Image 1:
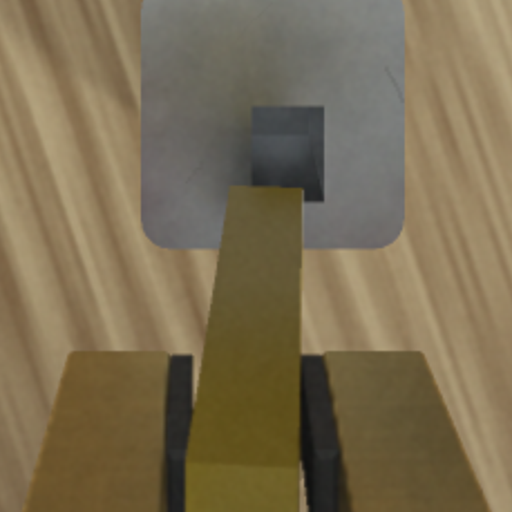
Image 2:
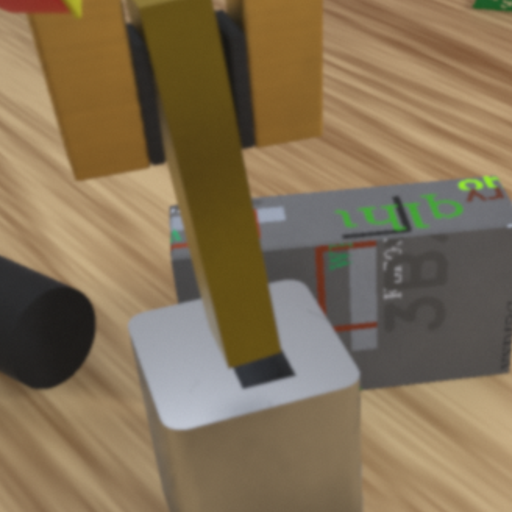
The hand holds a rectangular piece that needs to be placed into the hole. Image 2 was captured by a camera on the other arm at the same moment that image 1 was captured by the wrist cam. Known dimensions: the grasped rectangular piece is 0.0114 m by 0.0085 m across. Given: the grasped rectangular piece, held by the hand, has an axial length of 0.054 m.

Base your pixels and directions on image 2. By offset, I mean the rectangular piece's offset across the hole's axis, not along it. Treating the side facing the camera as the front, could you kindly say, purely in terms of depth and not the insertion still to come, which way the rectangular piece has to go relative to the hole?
Toward the back
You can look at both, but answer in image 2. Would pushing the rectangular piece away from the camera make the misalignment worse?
No
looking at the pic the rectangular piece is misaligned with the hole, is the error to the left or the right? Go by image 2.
to the left
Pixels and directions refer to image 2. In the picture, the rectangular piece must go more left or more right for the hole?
More right
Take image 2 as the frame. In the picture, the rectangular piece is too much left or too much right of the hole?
Too much left
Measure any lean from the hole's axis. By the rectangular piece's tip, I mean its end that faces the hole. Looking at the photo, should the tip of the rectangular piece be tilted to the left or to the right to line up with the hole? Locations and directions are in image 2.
To the left.
